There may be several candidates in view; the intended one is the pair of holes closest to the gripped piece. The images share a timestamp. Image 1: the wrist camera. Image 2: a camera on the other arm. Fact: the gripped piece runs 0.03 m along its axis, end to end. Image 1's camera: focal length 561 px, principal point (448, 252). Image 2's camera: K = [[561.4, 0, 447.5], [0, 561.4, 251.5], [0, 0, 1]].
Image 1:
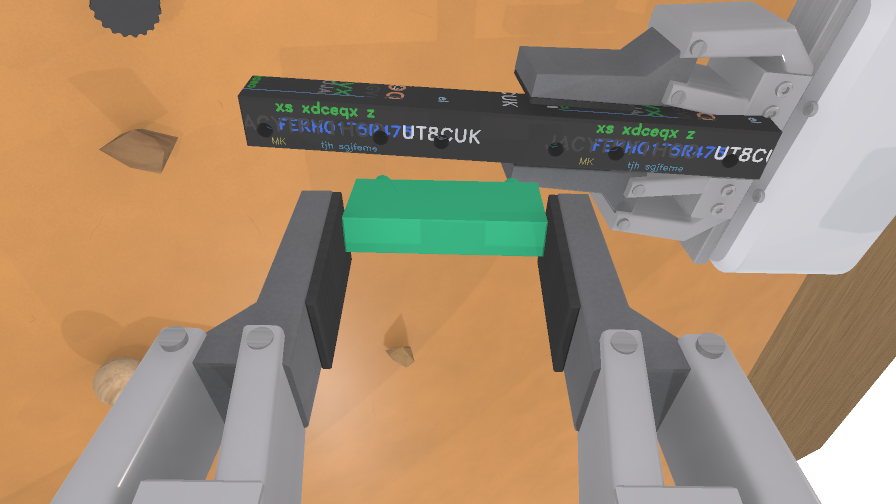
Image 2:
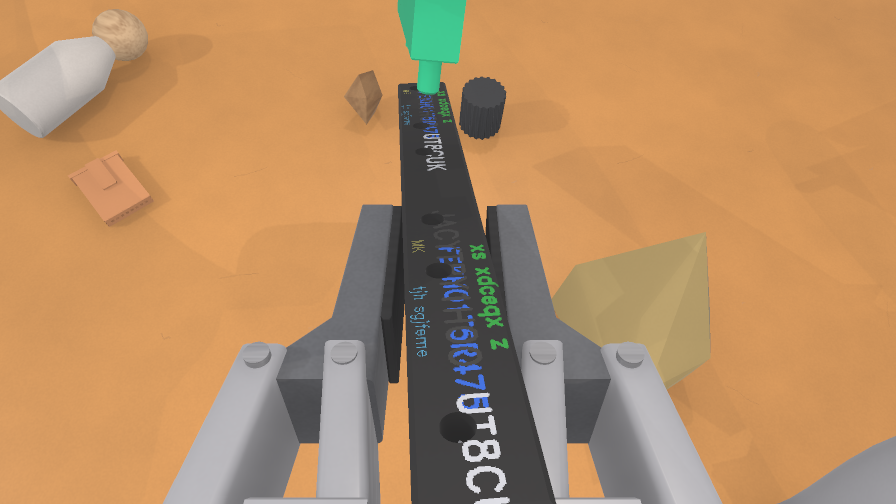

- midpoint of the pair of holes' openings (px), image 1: (498, 145)
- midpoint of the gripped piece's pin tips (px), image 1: (447, 183)
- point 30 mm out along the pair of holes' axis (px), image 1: (502, 200)
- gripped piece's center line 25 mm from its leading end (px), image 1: (444, 227)
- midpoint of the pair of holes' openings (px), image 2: (427, 181)
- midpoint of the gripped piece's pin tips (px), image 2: (420, 68)
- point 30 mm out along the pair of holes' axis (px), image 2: (423, 53)
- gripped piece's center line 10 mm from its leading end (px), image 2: (424, 24)
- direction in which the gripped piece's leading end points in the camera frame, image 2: [-0.12, 0.83, 0.54]
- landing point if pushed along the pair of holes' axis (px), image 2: (423, 155)
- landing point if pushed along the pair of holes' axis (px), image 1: (449, 143)

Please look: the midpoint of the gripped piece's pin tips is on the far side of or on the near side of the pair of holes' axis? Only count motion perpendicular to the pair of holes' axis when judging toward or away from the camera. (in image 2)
far side

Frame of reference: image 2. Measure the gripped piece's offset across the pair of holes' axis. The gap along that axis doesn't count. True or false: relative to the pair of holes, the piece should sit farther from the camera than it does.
False

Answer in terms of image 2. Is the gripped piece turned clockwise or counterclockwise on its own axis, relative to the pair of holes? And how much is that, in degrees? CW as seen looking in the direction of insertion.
counterclockwise, 3 deg

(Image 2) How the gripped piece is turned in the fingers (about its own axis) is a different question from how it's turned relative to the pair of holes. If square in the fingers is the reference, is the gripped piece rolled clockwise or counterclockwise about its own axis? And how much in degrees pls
0 deg

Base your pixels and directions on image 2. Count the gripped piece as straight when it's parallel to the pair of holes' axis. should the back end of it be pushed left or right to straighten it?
left

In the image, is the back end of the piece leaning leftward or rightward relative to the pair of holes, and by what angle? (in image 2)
Rightward, 8°

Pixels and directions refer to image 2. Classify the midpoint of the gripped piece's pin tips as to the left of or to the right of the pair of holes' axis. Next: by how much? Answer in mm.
left, 1 mm

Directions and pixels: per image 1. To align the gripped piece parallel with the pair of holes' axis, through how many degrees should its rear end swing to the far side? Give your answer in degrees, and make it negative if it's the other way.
+8

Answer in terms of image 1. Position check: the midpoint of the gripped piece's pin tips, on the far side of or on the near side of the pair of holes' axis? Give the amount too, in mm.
near side, 1 mm

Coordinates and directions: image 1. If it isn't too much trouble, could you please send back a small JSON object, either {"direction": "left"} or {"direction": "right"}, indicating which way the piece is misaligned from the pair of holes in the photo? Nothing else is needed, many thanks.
{"direction": "left"}

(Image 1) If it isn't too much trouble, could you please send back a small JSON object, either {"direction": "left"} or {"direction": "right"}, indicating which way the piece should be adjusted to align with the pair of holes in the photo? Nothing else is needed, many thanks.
{"direction": "right"}
